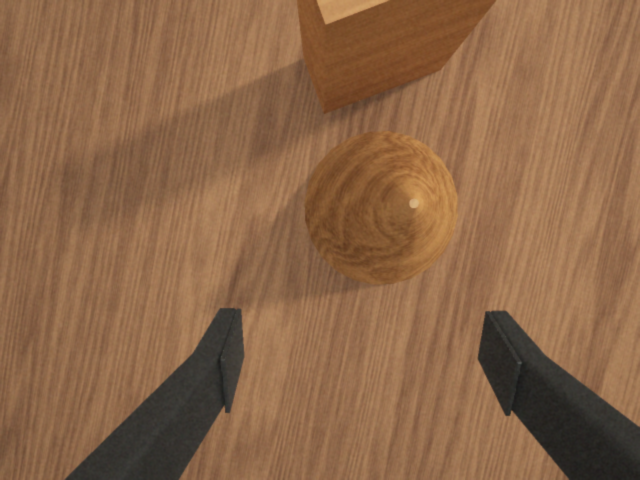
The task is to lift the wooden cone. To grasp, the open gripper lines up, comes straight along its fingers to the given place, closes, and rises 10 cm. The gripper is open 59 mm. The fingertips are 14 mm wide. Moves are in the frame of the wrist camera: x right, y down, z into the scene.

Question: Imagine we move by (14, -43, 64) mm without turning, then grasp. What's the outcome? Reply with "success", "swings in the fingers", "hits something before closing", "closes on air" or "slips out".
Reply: success

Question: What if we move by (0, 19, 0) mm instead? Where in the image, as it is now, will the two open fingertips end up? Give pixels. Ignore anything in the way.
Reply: (243, 410) and (481, 413)

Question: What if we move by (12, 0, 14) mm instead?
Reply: (293, 322) and (505, 324)
